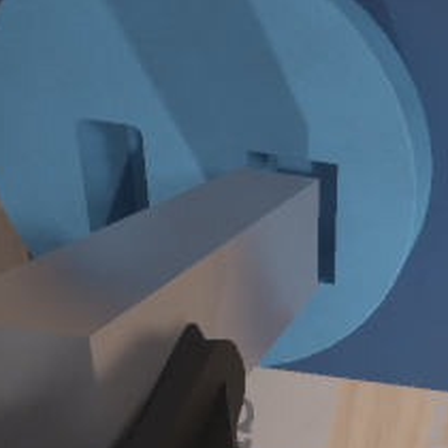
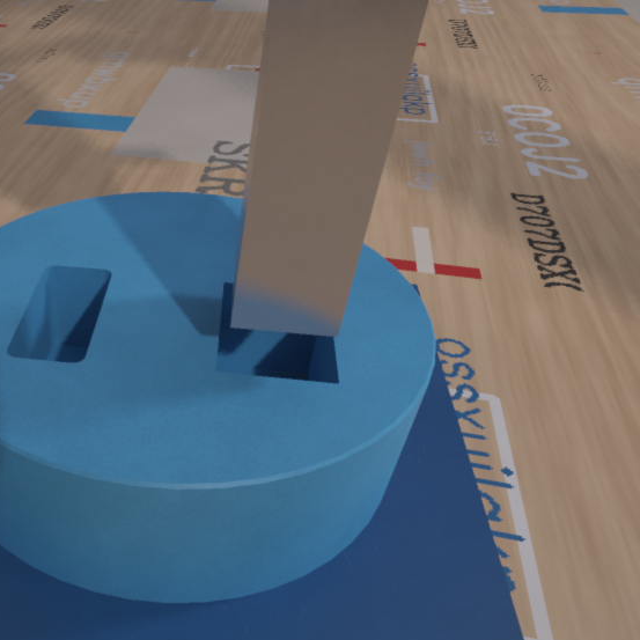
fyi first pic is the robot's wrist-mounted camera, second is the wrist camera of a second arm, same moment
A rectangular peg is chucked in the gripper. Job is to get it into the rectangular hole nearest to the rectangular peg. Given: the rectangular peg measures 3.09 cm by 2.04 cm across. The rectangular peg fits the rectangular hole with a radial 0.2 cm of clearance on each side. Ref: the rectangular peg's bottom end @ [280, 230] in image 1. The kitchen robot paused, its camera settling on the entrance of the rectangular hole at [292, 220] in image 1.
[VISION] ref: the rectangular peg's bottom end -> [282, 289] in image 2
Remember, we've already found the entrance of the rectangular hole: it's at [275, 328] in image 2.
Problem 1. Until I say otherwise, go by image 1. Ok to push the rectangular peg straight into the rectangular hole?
Yes. It's lined up and straight, so slide it straight in.
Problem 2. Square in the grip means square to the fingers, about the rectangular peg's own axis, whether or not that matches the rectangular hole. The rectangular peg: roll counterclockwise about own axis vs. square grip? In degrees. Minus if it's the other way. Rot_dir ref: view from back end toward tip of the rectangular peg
-9
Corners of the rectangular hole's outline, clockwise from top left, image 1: [246, 150], [337, 164], [334, 284], [250, 272]
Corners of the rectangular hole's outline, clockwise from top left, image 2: [223, 282], [328, 290], [339, 383], [215, 371]
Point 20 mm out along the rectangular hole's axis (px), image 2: [291, 246]
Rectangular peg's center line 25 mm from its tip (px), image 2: [304, 174]
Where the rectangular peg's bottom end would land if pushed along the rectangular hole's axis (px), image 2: [274, 328]
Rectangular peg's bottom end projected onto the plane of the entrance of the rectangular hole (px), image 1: [291, 221]
